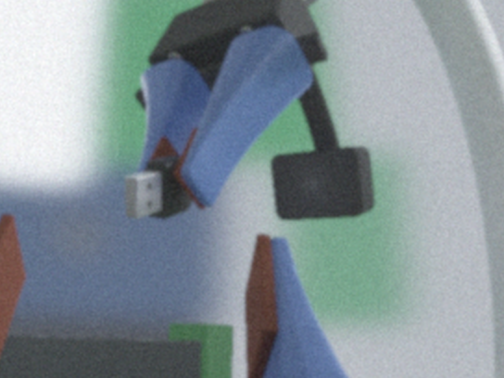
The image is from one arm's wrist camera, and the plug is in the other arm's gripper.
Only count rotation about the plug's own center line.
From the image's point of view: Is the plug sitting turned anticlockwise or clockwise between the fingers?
clockwise

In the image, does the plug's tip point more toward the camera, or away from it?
toward
